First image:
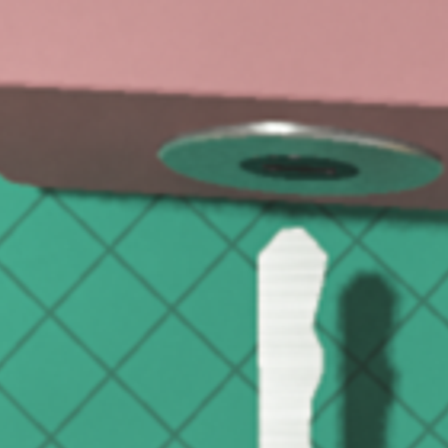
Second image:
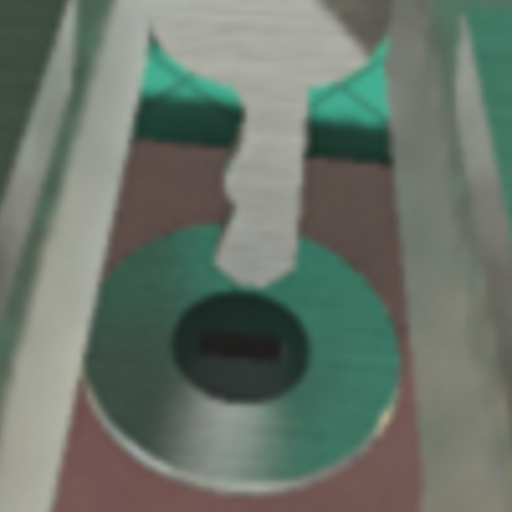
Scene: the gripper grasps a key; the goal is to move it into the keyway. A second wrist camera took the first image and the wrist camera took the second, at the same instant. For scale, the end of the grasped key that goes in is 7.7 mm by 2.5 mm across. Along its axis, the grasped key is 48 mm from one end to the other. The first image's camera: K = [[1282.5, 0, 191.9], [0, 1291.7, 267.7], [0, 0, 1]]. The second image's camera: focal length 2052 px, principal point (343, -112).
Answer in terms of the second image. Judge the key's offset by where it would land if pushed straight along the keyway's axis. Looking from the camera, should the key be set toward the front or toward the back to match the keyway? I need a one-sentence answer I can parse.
It should be set toward the front.

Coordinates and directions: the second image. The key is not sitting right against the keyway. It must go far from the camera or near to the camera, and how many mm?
Near to the camera, by 3.5 mm.
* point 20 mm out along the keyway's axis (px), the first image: (288, 347)
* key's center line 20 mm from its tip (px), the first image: (294, 408)
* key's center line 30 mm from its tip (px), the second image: (266, 54)

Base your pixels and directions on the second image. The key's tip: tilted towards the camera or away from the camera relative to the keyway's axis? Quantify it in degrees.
away, 0.6°
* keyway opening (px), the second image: (241, 346)
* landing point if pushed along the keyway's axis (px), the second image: (246, 317)
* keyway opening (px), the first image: (299, 168)
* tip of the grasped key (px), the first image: (292, 231)

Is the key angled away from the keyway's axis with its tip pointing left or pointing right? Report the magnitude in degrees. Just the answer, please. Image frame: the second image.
right, 4.1°

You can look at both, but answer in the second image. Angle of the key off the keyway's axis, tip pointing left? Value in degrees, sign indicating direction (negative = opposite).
-4.1
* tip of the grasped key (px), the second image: (253, 275)
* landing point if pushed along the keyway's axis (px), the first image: (296, 174)
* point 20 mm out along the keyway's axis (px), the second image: (264, 210)

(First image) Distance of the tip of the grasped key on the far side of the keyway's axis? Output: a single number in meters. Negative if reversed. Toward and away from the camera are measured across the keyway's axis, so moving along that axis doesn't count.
+0.0035

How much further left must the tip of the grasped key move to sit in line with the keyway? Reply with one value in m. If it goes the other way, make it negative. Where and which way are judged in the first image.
-0.0003

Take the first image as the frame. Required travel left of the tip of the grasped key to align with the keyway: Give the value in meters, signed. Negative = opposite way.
-0.0003
